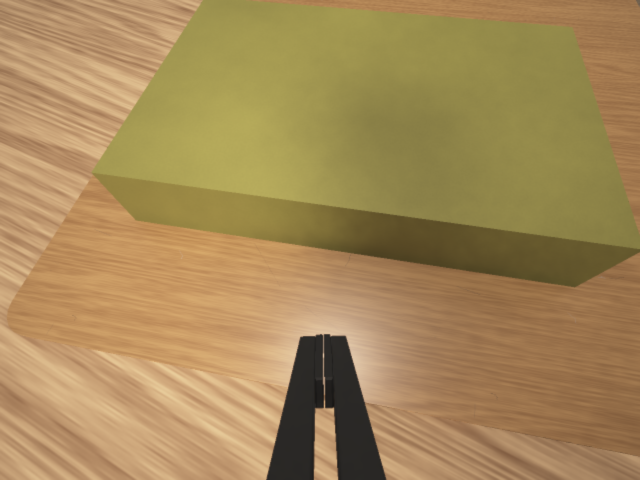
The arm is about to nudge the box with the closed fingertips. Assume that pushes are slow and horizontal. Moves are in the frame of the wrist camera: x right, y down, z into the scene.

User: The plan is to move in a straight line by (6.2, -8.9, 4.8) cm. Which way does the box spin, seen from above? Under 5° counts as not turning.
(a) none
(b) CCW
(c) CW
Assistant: b
